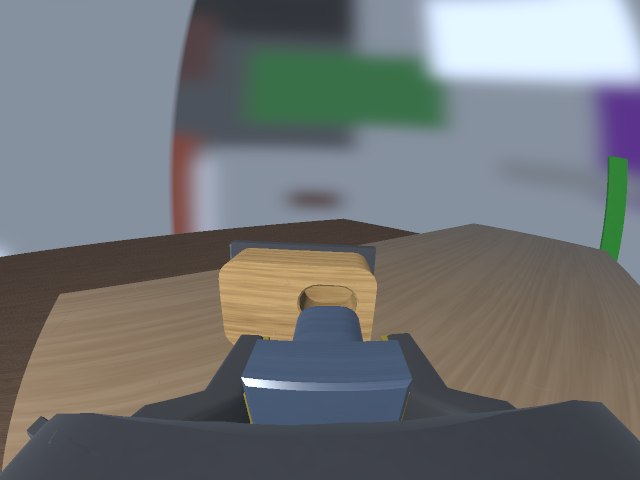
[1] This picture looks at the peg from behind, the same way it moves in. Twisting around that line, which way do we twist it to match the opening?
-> Clockwise.

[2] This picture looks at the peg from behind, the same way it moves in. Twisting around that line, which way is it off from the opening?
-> Counterclockwise.

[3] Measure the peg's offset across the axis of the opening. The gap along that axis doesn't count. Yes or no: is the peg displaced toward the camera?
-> Yes
